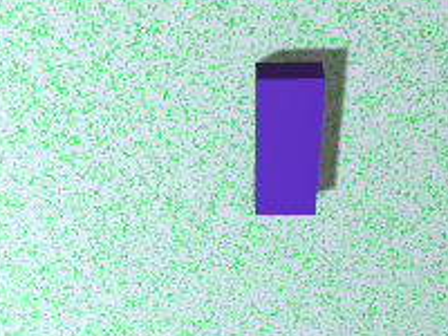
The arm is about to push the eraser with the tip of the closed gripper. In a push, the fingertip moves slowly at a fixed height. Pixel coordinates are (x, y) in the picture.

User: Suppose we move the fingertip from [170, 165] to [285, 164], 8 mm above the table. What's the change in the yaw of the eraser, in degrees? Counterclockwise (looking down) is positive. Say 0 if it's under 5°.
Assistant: 30
